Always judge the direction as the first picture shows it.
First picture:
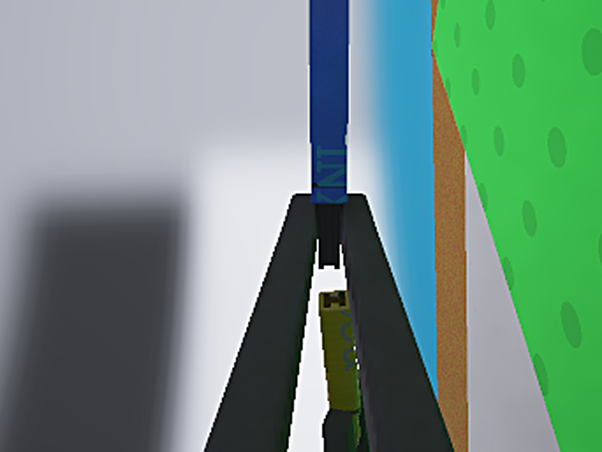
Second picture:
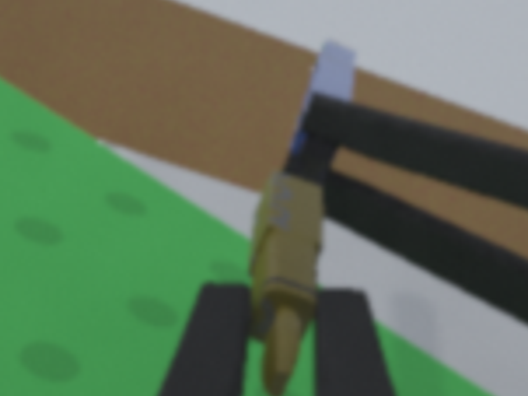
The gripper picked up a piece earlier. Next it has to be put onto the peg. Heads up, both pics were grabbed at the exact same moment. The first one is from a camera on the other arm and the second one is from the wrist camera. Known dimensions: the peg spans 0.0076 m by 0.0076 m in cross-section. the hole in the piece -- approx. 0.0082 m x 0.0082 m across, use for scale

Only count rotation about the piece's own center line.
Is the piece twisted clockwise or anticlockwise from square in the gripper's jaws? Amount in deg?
Anticlockwise, 18.8°
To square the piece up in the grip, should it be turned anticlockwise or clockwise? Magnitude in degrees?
Clockwise, 18.8°
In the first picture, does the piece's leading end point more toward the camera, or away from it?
Toward
